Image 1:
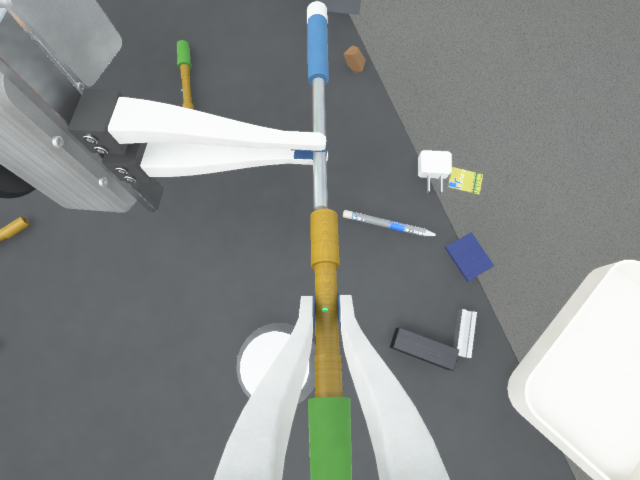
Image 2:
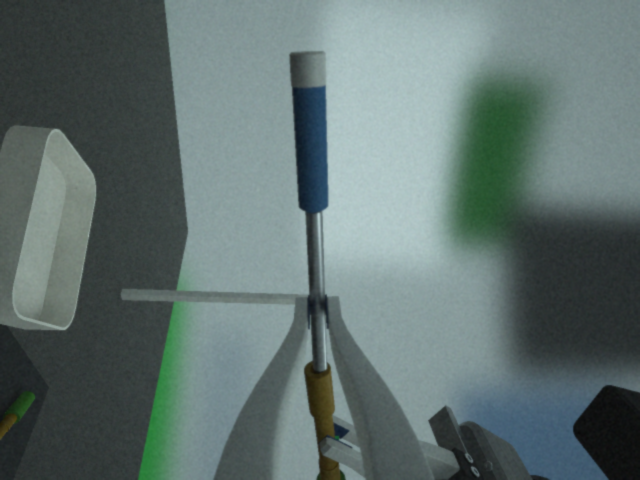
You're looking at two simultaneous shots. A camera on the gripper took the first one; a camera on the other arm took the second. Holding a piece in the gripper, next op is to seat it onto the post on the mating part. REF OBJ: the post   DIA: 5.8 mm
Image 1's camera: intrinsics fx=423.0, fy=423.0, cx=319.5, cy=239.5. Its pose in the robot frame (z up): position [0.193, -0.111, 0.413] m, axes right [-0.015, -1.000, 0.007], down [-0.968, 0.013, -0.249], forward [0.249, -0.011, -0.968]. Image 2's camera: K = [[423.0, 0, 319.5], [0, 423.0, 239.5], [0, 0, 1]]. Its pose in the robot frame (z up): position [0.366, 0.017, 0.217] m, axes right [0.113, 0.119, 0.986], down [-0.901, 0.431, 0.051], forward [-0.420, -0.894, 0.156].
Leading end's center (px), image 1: (323, 215)
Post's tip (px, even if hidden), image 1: (320, 211)
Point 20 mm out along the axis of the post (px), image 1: (321, 256)
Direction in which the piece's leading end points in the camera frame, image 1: [-0.02, -0.90, 0.44]
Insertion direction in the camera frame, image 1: [-0.02, -0.92, 0.39]
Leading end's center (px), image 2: (317, 368)
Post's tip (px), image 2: (320, 368)
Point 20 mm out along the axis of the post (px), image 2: (321, 404)
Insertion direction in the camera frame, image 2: [-0.03, -0.90, -0.44]
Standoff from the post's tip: 1 mm
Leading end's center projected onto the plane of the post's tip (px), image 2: (317, 366)
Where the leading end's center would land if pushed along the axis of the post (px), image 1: (323, 212)

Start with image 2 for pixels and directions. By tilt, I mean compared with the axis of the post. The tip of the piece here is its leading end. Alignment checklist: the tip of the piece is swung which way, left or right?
left

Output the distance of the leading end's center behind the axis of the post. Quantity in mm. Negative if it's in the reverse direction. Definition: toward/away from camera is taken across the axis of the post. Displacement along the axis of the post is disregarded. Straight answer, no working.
1

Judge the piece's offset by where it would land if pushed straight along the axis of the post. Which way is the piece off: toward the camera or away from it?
Away from the camera, 1 mm.

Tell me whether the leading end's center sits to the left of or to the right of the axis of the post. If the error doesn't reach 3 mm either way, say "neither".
neither

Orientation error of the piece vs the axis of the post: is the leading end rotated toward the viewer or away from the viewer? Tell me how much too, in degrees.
Toward, 1°
